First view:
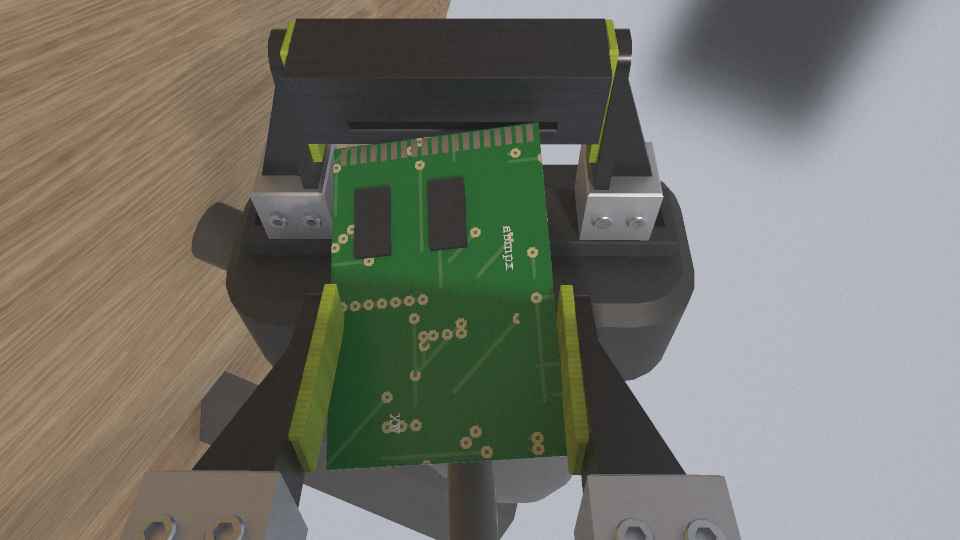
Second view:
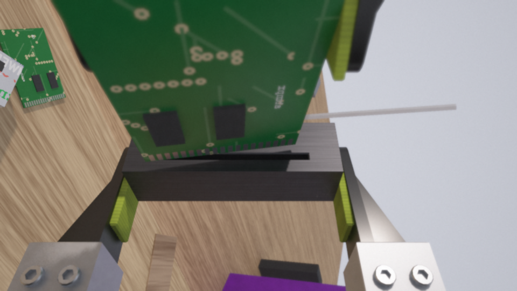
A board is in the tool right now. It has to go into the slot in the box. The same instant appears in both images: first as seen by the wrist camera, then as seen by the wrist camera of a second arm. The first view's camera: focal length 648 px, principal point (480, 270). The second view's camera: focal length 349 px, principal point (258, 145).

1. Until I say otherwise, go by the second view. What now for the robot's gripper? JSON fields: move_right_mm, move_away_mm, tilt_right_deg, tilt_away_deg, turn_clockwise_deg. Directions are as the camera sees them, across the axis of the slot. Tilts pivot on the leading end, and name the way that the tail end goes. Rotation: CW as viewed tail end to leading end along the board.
{"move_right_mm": 3.2, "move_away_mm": -0.4, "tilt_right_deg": -2, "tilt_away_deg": 13, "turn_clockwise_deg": 9}

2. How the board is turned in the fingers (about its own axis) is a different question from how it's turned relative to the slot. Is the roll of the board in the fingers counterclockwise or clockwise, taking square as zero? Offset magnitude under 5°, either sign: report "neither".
Counterclockwise

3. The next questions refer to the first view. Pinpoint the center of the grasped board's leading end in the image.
(434, 137)

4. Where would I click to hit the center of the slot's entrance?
(452, 126)

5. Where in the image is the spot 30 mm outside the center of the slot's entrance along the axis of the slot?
(446, 258)

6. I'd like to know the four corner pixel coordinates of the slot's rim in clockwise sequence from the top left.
(347, 122), (556, 123), (555, 130), (349, 130)

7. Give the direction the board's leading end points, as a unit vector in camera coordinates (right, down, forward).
[-0.05, -0.94, 0.32]

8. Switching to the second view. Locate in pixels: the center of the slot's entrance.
(234, 156)

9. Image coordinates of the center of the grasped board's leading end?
(222, 150)

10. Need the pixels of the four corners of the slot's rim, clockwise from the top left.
(162, 153), (308, 153), (308, 159), (160, 159)

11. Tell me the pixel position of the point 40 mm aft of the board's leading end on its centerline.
(213, 47)

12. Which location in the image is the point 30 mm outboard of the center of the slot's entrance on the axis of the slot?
(227, 69)

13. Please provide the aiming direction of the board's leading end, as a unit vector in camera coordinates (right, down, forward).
[-0.06, 0.43, 0.90]

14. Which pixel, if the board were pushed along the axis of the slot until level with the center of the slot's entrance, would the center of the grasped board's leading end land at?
(222, 156)

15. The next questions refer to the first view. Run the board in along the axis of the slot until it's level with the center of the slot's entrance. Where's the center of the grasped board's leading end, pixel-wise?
(435, 127)

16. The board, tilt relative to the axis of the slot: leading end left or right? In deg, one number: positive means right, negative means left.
-5

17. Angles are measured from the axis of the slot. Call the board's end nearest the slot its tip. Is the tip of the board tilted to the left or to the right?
The tip is tilted to the left.
